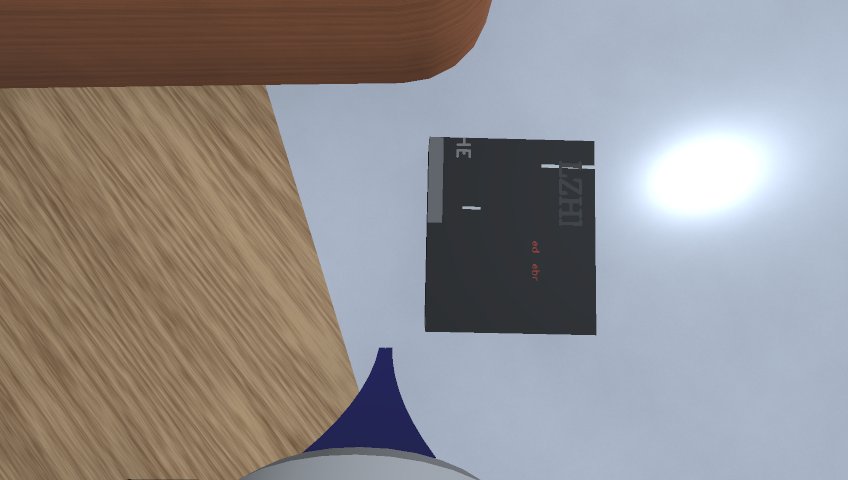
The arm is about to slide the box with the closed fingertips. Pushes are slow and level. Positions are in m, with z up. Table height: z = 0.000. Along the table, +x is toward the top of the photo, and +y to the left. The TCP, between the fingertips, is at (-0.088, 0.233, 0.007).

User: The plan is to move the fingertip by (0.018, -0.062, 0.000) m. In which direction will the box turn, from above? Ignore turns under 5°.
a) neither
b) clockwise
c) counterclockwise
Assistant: c

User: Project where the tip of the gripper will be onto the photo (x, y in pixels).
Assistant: (540, 314)

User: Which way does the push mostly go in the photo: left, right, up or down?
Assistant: right

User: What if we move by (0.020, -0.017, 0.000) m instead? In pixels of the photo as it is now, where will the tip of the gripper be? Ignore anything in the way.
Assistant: (428, 310)
